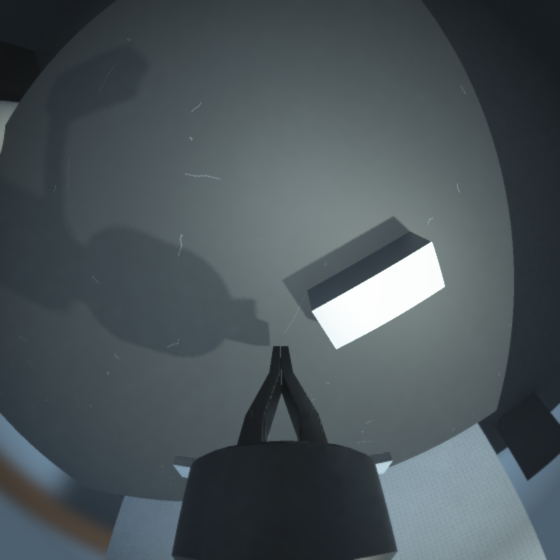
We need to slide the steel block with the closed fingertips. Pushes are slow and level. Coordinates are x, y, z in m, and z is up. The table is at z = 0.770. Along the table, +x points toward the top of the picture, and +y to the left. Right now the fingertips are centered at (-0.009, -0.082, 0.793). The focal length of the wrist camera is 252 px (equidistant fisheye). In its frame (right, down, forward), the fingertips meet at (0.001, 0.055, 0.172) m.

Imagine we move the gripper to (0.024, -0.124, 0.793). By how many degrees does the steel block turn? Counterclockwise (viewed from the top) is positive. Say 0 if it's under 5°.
0
